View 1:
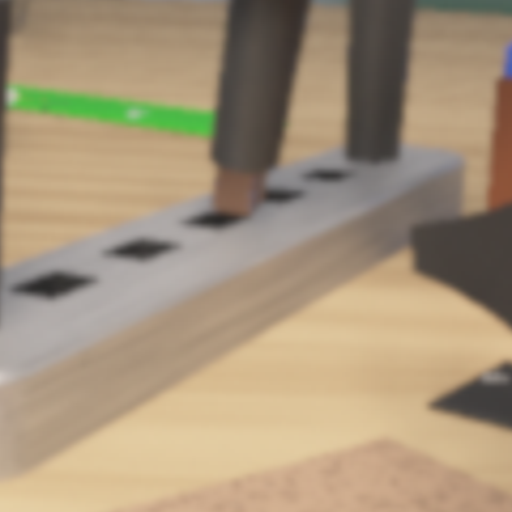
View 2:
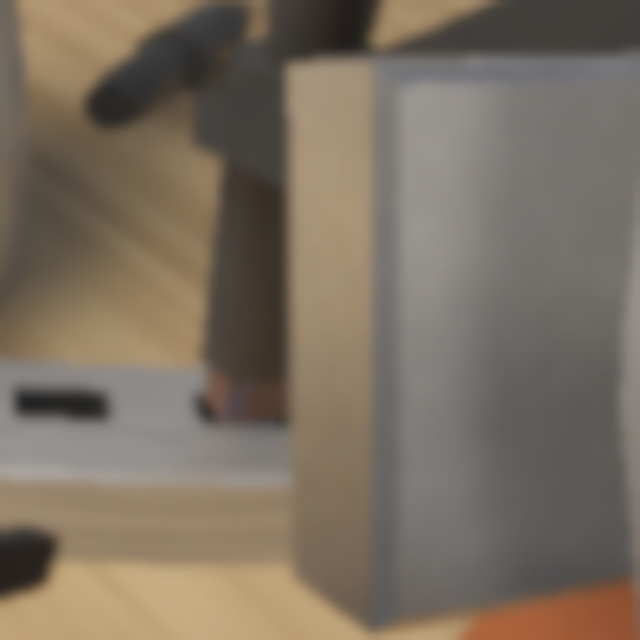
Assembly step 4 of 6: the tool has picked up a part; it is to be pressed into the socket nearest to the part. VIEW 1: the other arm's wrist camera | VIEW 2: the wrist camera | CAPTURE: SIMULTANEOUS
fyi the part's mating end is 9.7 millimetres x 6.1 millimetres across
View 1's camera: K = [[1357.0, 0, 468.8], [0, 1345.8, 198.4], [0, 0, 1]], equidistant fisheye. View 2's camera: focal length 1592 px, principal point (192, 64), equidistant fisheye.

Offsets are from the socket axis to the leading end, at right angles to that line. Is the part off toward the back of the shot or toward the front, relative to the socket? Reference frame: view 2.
Toward the front
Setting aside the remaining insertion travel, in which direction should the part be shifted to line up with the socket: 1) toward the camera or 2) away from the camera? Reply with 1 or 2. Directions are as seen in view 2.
2
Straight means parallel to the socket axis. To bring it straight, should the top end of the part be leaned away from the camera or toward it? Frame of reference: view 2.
Lean it 7 degrees away from the camera.
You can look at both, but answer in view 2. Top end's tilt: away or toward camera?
toward
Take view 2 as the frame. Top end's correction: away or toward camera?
away
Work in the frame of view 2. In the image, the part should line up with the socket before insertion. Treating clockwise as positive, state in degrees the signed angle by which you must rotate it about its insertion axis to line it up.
+15°
